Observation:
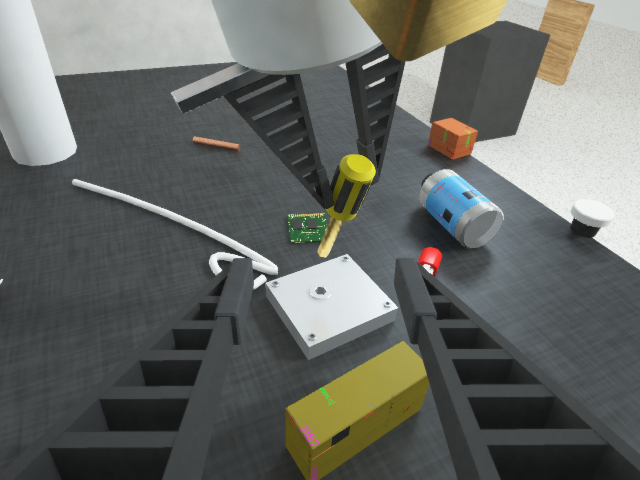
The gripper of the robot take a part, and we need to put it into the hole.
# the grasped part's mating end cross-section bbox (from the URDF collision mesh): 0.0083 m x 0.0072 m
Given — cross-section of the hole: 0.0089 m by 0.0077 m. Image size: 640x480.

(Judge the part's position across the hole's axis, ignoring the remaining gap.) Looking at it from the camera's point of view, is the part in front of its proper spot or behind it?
behind
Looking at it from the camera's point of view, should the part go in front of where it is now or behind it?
front
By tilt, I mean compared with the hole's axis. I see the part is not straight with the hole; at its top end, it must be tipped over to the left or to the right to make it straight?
It must be tipped to the left.
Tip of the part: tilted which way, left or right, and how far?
11° to the left
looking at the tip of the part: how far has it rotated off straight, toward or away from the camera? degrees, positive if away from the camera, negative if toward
+16°
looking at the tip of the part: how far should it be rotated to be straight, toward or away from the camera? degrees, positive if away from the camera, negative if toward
-16°
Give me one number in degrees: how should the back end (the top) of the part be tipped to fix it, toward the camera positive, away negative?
-16°
